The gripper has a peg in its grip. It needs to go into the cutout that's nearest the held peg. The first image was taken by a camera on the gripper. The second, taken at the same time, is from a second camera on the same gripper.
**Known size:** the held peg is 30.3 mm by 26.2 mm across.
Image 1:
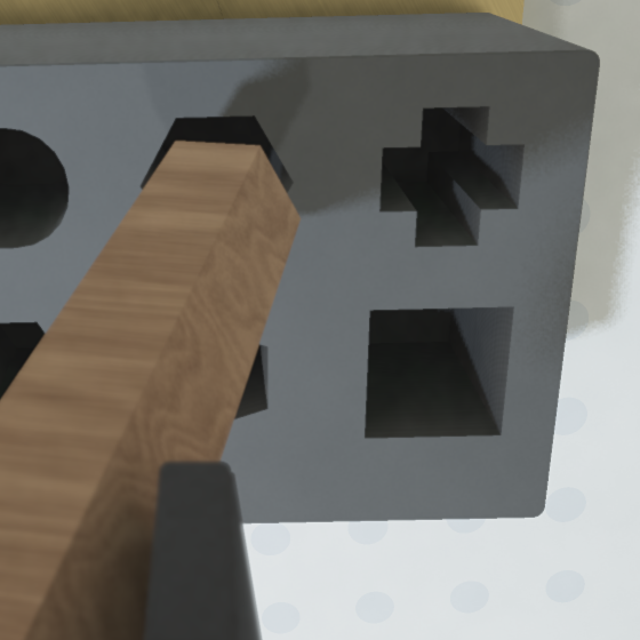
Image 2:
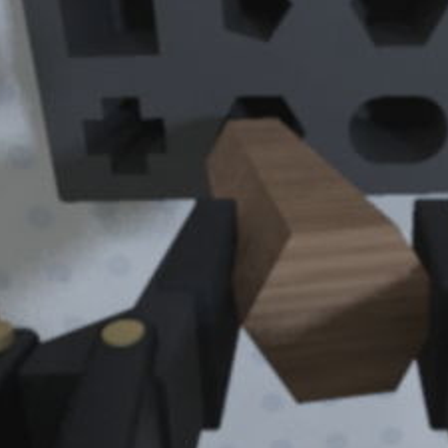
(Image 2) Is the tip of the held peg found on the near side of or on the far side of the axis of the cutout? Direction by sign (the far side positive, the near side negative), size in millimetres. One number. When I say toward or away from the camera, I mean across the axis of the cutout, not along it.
+0.9
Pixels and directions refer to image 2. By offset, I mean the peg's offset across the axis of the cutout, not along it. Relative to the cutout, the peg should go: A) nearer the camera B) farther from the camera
A
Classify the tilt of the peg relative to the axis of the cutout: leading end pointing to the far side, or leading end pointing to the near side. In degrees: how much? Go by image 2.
far side, 12 degrees
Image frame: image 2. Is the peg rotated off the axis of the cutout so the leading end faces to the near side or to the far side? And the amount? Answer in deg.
far side, 12 degrees
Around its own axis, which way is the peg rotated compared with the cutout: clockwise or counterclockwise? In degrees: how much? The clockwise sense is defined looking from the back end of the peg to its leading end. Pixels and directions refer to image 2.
clockwise, 1 degree
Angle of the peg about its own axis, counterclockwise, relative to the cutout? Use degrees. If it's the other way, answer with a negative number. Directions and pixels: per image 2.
-1
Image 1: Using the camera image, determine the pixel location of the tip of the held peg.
[218, 212]
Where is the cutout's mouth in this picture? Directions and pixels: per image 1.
[216, 184]
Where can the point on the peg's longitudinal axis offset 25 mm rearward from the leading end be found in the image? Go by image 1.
[188, 273]
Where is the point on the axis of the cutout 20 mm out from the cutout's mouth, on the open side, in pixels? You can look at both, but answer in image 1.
[217, 209]
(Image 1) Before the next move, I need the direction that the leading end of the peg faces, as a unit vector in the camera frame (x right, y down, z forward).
[0.21, -0.54, 0.82]
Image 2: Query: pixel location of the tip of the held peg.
[254, 160]
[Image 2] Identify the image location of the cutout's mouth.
[261, 133]
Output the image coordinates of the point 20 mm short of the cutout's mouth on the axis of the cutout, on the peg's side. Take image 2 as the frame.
[256, 152]
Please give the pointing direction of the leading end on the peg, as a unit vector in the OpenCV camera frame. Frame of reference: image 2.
[-0.21, -0.23, 0.95]
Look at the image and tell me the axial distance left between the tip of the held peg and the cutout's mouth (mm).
25.8 mm
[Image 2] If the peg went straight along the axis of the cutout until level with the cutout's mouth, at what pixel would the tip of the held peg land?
[261, 136]
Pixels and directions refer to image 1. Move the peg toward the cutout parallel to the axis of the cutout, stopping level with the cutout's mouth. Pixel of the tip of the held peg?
[217, 179]
